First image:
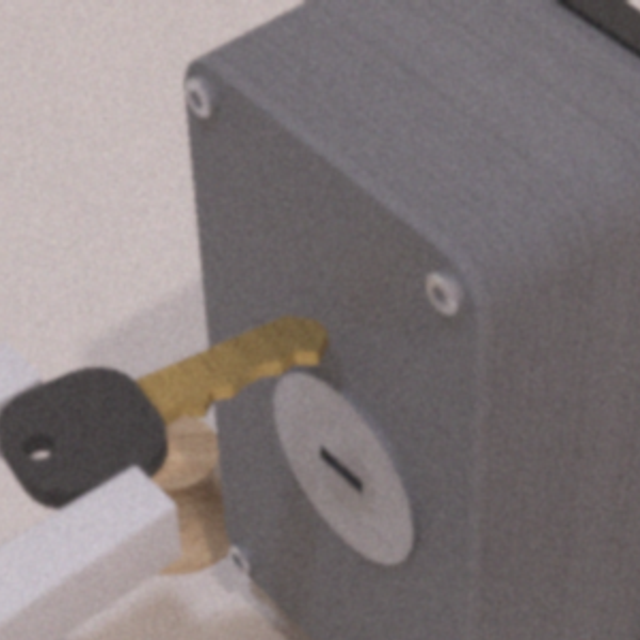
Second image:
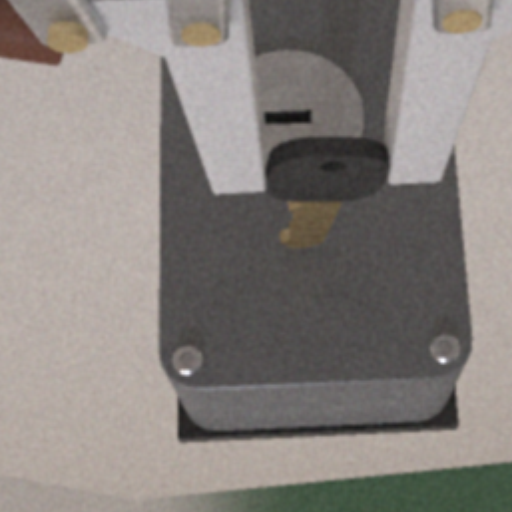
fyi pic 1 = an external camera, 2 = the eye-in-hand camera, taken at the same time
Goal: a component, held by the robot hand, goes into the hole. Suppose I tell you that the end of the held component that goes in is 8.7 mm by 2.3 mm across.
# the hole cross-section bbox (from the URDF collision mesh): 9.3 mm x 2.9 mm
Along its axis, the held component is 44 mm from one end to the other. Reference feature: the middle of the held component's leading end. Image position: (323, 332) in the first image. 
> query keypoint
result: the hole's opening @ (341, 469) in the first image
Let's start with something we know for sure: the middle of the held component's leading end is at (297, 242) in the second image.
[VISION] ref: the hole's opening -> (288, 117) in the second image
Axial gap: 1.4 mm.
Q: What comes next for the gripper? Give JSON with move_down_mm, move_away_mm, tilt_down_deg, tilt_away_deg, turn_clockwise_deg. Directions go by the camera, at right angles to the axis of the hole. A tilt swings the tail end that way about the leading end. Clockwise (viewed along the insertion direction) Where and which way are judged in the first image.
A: {"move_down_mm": 16.7, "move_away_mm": 20.9, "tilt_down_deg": 7, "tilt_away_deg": -5, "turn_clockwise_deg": 1}
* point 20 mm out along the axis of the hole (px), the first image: (225, 542)
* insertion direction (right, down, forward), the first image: [0.79, -0.49, 0.37]
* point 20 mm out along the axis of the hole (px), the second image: (285, 69)
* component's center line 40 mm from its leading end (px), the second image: (332, 157)
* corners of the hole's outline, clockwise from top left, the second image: (264, 111), (311, 109), (311, 123), (264, 125)
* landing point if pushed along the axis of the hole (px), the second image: (297, 245)
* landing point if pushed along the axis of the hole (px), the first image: (332, 327)

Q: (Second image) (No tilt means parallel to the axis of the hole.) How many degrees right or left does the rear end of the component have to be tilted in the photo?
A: 9° left.
